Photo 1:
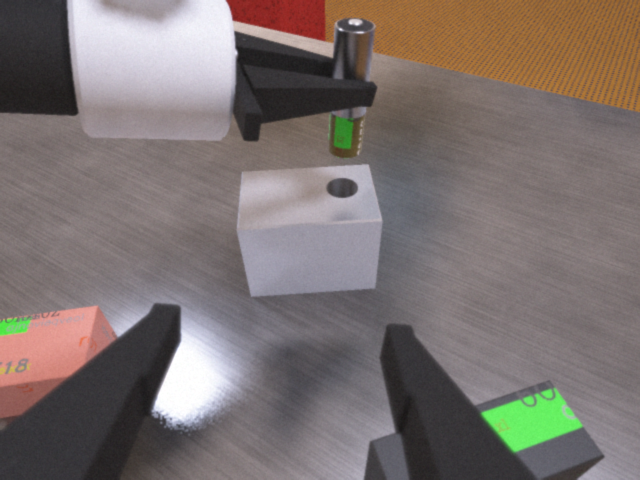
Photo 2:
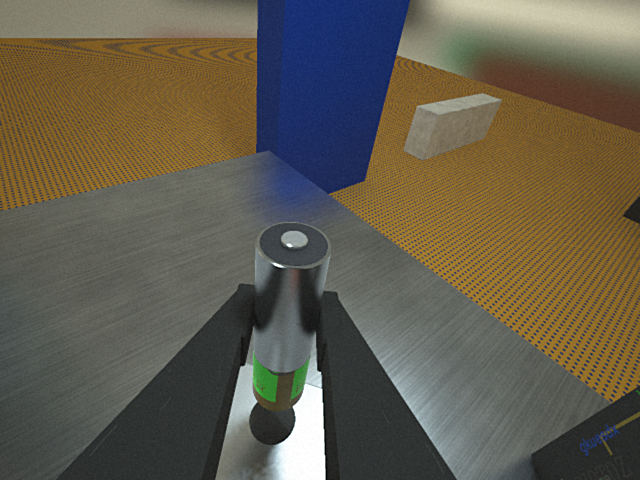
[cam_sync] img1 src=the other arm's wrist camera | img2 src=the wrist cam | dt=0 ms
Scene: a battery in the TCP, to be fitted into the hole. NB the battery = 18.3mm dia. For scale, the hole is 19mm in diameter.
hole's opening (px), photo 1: (342, 187)
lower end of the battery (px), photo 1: (344, 149)
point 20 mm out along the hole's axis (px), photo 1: (342, 159)
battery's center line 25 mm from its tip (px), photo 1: (348, 107)
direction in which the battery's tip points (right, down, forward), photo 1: [-0.03, 0.71, 0.70]
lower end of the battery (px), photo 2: (278, 385)
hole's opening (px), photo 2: (272, 418)
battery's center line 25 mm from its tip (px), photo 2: (283, 343)
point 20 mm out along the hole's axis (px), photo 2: (274, 396)
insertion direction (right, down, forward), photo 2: [-0.12, 0.77, 0.63]
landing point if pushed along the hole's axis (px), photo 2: (275, 417)
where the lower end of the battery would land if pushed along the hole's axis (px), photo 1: (343, 188)
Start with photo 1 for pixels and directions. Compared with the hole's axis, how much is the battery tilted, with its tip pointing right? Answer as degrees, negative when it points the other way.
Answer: -3
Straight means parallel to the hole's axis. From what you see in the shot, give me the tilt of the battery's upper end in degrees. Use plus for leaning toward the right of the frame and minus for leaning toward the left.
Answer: 3°
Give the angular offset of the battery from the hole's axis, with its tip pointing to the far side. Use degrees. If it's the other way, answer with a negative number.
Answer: -1
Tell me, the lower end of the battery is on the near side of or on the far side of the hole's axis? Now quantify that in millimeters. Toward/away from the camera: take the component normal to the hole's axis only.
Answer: near side, 0.6 mm
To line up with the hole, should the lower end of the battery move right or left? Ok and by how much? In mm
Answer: left, 1.0 mm
